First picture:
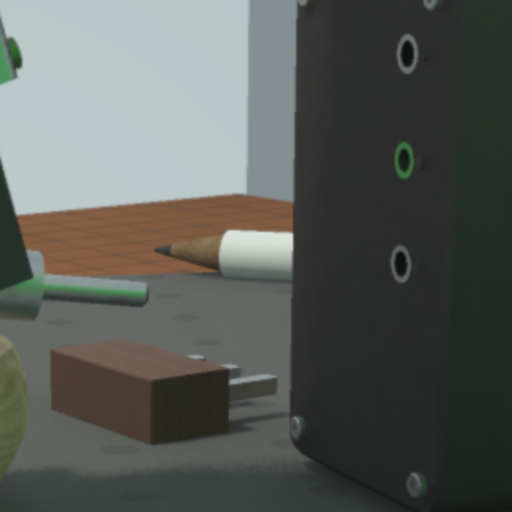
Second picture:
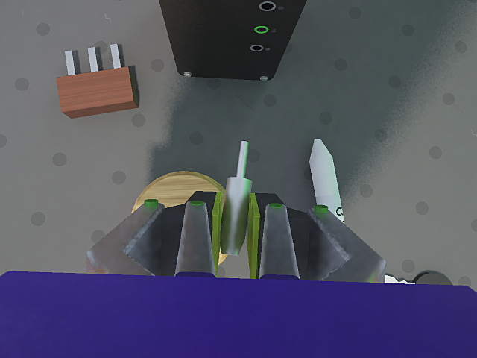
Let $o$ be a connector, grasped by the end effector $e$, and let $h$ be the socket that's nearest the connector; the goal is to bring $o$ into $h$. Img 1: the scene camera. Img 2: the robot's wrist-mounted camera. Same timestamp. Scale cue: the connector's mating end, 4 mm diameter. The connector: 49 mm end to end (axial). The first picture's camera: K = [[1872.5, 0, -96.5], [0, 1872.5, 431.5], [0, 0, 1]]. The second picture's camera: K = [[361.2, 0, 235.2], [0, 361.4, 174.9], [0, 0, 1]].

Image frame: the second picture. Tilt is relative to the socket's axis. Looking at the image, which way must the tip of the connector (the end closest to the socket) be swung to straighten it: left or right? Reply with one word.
left

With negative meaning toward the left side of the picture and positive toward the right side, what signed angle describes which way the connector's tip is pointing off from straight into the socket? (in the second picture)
+5°

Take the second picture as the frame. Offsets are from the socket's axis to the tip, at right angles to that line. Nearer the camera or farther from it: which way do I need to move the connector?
Nearer the camera.

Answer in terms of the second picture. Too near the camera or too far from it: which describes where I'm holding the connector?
Too far from it.

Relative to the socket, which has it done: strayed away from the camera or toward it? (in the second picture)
away

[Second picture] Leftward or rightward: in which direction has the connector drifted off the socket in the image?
Leftward

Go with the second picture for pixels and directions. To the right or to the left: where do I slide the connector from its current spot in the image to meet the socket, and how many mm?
To the right, 4.1 mm

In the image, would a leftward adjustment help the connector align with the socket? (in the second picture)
No

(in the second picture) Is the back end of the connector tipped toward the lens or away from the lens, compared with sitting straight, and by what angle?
Toward the lens, 9°

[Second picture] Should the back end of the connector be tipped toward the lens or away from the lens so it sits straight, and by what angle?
Away from the lens, 9°
